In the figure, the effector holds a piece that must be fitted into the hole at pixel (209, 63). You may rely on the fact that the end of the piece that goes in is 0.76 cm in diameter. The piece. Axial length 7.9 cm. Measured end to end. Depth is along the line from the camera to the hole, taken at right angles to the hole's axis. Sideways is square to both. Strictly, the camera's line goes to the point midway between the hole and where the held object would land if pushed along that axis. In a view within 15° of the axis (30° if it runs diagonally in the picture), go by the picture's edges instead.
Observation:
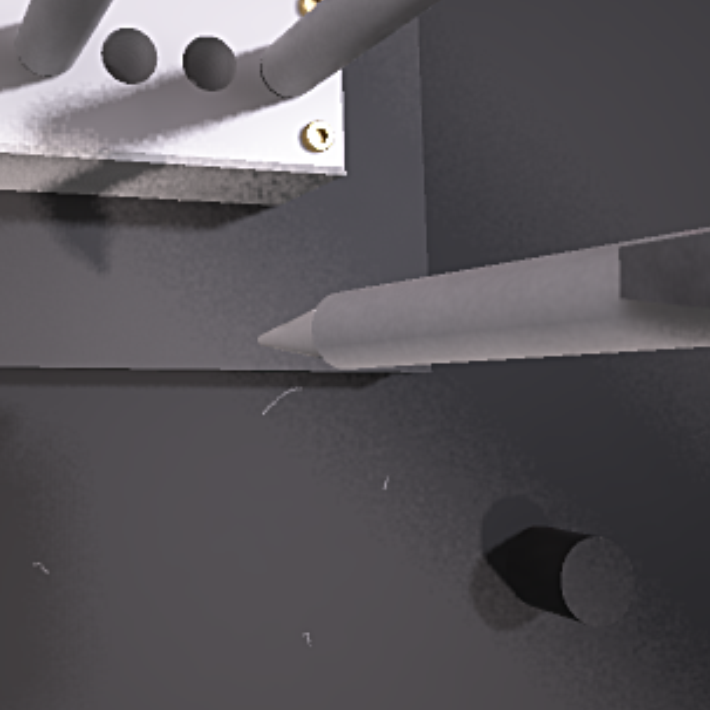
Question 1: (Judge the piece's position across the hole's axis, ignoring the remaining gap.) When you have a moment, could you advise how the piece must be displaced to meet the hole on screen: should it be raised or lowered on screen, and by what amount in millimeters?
Raised, 39.7 mm
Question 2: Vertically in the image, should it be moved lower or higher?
Higher
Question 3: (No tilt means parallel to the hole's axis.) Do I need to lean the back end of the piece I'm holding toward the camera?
Yes.
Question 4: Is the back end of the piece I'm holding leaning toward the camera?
No.
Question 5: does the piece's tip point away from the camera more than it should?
no
